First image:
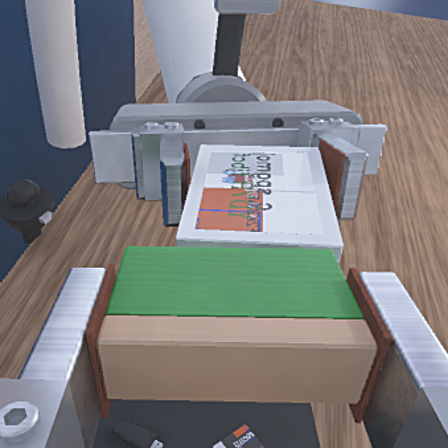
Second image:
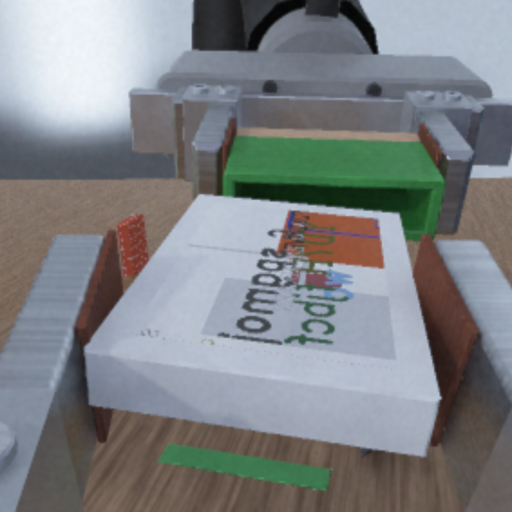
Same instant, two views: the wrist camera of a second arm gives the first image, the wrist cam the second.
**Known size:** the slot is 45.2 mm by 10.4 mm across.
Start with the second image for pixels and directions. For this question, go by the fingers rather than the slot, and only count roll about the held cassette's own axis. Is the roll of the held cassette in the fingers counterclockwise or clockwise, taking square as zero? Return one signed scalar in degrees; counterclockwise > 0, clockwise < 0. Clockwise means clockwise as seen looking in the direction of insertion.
-1.3
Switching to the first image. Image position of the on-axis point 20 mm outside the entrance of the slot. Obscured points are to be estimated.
(224, 236)
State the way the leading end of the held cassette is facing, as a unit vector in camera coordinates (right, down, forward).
[-0.11, 0.66, -0.74]
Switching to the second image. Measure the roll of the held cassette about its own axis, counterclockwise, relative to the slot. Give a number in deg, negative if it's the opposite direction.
-1.2
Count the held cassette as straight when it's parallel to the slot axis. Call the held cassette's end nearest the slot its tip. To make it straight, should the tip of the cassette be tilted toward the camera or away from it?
The tip should be tilted 6.0° toward the camera.
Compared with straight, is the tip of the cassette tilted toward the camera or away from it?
The tip is tilted 6.0° away from the camera.
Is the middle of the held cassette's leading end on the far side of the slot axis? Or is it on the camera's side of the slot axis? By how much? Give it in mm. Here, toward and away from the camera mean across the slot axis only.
Camera's side, 1.3 mm
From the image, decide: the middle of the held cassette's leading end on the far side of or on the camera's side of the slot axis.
Camera's side
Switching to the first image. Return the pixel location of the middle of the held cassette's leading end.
(256, 256)
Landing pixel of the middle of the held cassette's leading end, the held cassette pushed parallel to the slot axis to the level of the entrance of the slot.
(260, 274)
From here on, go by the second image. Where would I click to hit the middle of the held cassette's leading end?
(295, 222)
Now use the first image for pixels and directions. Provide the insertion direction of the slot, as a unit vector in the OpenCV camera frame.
[-0.02, 0.59, -0.80]
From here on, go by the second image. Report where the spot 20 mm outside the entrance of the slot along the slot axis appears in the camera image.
(336, 248)
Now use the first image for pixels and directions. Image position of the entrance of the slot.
(227, 274)
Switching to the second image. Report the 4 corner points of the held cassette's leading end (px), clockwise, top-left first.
(201, 195), (396, 214), (390, 249), (200, 229)
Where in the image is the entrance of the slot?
(330, 207)
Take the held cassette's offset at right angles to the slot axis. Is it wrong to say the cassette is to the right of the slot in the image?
Yes
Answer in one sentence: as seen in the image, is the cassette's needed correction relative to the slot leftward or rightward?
Its needed correction is rightward.
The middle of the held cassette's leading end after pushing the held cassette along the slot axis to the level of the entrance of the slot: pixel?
(294, 205)
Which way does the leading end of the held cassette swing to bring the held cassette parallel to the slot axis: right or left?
Left
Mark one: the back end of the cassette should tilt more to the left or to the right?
right
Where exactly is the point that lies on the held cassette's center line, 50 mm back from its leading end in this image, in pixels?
(266, 341)
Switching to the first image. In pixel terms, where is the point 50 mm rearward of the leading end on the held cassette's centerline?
(257, 174)
